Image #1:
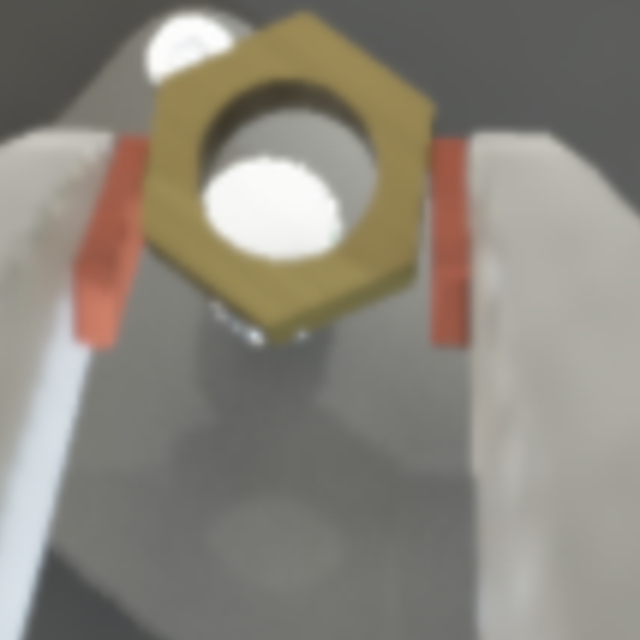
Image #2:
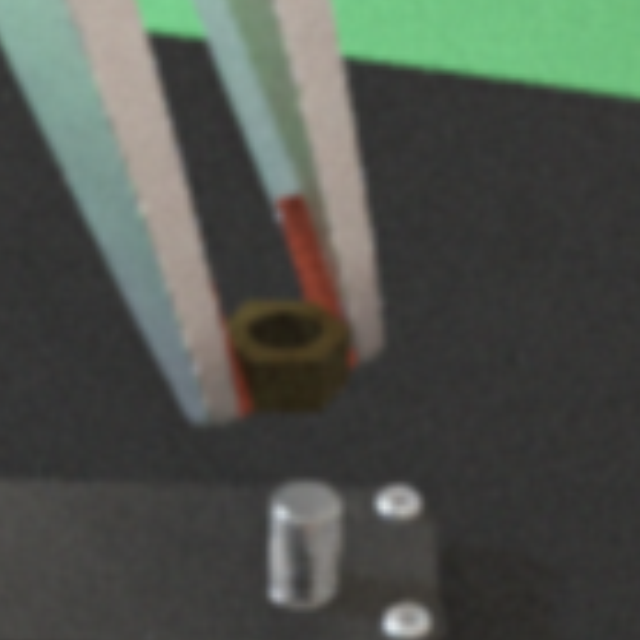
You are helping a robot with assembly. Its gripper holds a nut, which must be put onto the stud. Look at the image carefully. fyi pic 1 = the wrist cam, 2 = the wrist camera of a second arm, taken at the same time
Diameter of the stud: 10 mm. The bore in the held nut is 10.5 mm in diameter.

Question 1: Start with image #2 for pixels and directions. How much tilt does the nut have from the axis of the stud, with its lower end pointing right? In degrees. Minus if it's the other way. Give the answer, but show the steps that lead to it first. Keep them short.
Lower end at (283, 383)
10 mm back along its center line: (284, 320)
If it were straight, that would be at (286, 322)
The difference has a component of 2.2 px left
At about 7.32 px/mm, that's 2.2 / 7.32 = 0.3 mm
Its tail end leans asin(0.3 / 10) = 2° that way, so its lower end points right
So: 2

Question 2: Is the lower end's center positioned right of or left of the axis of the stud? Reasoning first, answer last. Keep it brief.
Lower end at (283, 383), stud at (306, 500)
Gap along the axis ≈ 19.7 mm
Pushed straight on, it lands at (278, 497)
Its miss has a component of 28.2 px left
Scale that way ≈ 6.95 px/mm
Offset = 28.2 / 6.95 = 4.1 mm
So: Left

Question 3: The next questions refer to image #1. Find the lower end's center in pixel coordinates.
(293, 196)

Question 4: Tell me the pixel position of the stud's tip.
(264, 226)

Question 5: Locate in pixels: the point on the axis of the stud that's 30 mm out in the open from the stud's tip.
(238, 100)

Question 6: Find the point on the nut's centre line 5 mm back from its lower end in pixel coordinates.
(289, 179)

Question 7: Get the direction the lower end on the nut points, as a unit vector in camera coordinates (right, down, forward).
[0.01, 0.22, 0.98]

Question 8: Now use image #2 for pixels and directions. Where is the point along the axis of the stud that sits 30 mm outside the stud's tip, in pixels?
(316, 323)

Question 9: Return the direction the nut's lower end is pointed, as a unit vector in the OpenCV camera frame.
[0.06, 0.87, 0.50]

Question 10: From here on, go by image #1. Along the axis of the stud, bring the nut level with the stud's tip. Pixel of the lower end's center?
(305, 269)

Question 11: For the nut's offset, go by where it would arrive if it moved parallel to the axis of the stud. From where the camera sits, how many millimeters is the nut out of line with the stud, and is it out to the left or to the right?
2.8 mm, to the right

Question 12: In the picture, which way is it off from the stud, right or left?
right
